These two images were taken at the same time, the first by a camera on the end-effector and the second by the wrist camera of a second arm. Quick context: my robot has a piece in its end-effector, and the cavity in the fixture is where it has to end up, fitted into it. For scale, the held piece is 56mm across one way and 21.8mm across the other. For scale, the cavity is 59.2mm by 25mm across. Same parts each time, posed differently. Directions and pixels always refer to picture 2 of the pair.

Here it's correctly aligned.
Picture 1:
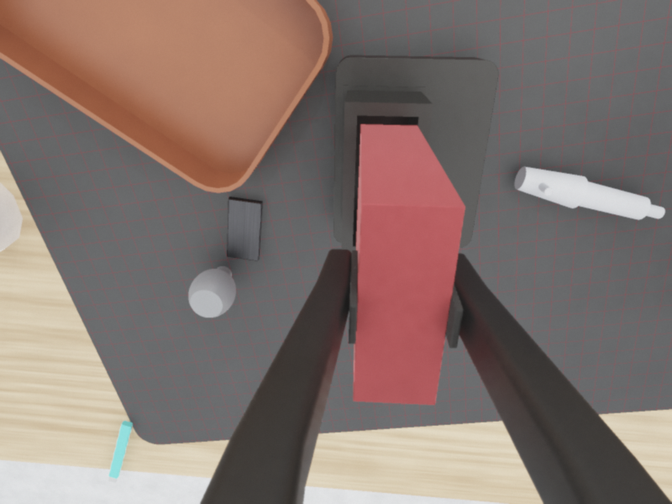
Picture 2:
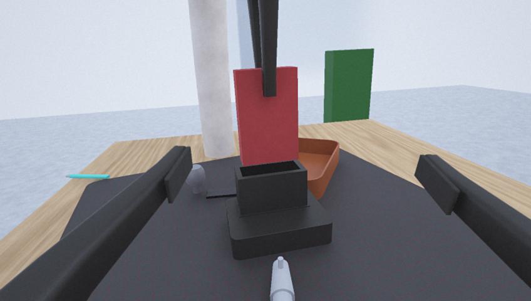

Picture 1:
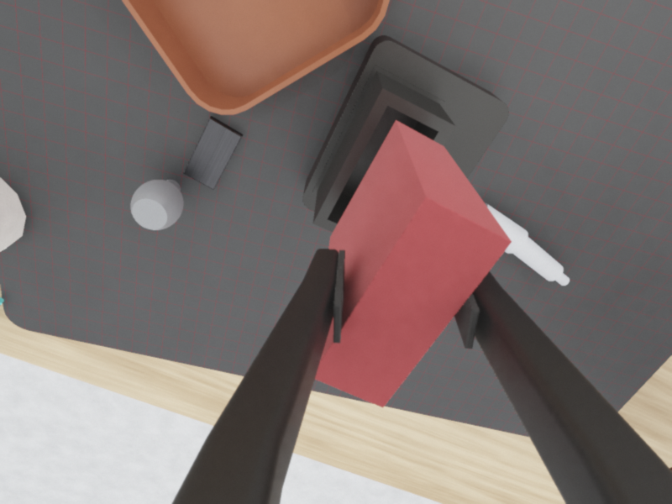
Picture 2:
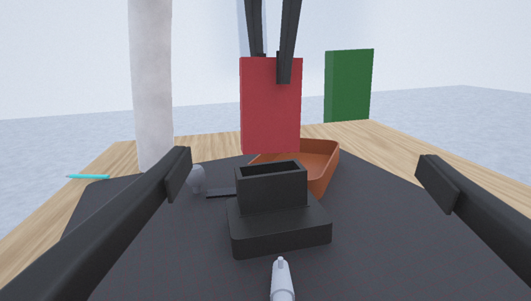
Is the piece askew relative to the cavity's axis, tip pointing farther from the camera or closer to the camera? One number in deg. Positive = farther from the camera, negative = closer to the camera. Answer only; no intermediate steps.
-5
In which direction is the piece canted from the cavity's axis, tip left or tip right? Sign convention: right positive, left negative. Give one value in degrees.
-3
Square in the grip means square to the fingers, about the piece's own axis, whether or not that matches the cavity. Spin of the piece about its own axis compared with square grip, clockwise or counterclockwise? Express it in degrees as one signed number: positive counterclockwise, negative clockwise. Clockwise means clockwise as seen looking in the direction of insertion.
-26
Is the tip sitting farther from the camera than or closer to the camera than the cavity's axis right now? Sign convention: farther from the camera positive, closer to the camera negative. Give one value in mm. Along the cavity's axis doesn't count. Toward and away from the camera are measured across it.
0
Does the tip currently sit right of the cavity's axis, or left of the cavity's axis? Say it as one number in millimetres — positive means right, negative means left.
1

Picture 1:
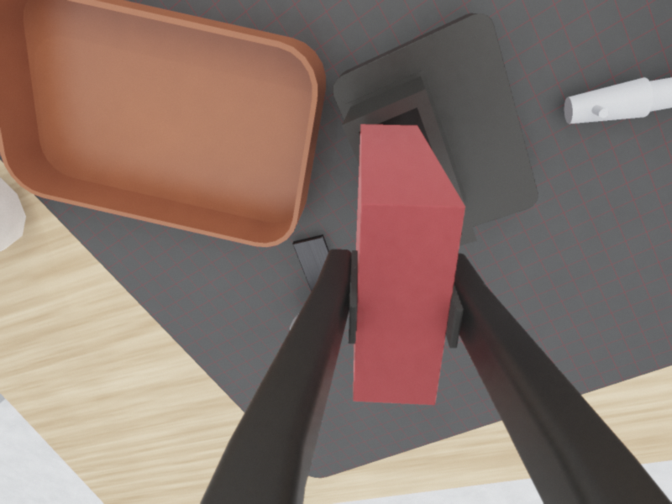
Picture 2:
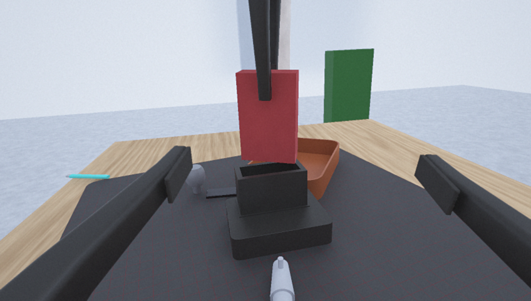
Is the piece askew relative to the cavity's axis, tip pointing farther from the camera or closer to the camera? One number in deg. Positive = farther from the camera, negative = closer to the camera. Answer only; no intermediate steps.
4
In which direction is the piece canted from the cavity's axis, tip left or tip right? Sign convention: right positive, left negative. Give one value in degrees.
-1
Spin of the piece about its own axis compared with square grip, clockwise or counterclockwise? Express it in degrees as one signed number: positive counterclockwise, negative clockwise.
0
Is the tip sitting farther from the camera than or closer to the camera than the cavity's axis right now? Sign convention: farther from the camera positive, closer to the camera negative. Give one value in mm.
12
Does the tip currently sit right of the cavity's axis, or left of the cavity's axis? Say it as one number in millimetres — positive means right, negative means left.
1
